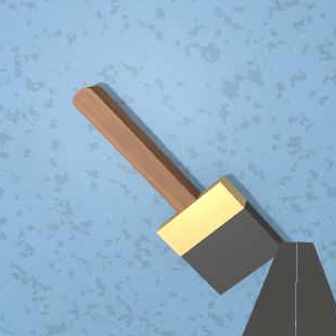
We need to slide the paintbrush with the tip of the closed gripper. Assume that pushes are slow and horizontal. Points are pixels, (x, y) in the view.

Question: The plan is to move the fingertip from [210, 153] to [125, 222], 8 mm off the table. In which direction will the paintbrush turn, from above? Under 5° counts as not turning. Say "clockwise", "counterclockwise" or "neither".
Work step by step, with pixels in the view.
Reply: In the view, it goes mostly left.
The center of mass is at [194, 208].
The push's line passes above the center of mass.
Pushing left, above the center of mass, turns it counterclockwise.
Answer: counterclockwise
